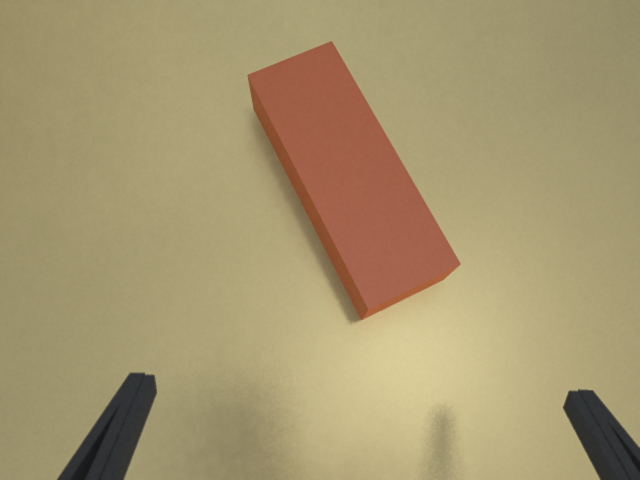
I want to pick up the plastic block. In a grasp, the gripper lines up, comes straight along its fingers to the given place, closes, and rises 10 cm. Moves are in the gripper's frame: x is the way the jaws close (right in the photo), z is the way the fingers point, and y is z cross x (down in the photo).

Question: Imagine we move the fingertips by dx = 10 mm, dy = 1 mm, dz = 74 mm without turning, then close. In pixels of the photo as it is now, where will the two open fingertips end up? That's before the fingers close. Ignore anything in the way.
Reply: (256, 214) and (501, 224)

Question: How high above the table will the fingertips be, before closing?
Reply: 8 mm

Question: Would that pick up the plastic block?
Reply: Yes

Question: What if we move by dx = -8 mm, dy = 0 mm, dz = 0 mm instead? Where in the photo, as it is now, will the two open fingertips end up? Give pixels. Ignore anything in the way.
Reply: (111, 380) and (520, 396)

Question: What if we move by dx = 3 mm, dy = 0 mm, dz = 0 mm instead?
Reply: (171, 383) and (579, 398)

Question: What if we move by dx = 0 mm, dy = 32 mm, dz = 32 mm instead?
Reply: (203, 386) and (485, 397)

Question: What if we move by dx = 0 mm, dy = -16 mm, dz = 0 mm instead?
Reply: (147, 310) and (588, 328)
